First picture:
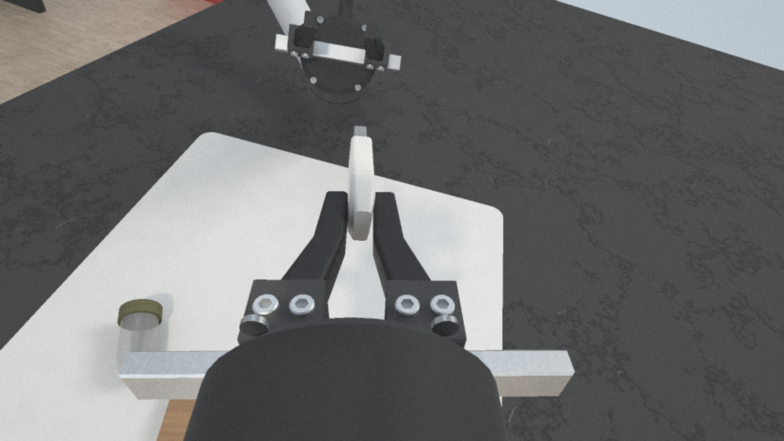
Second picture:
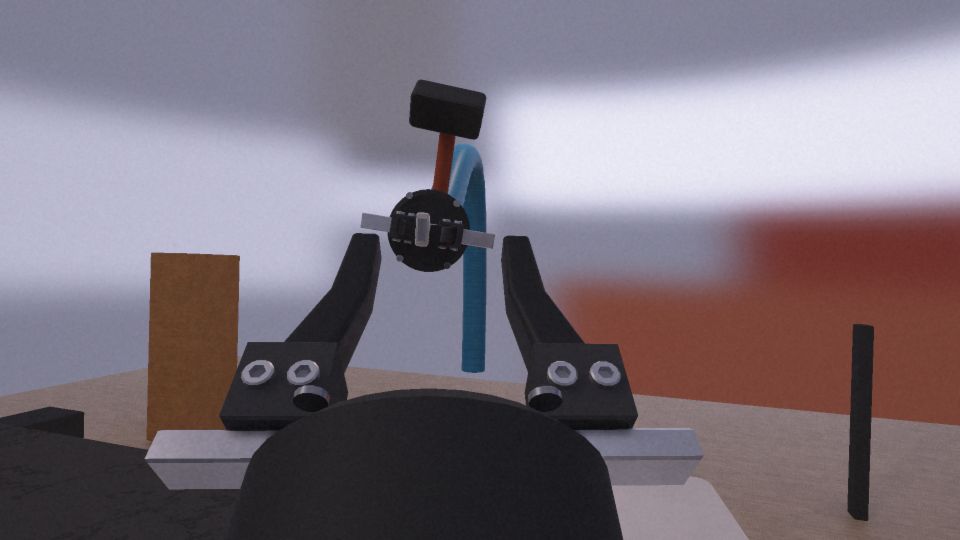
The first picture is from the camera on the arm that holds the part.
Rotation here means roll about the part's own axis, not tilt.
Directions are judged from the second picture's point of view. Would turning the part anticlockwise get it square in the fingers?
No

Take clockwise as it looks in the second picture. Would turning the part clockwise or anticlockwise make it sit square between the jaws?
Clockwise
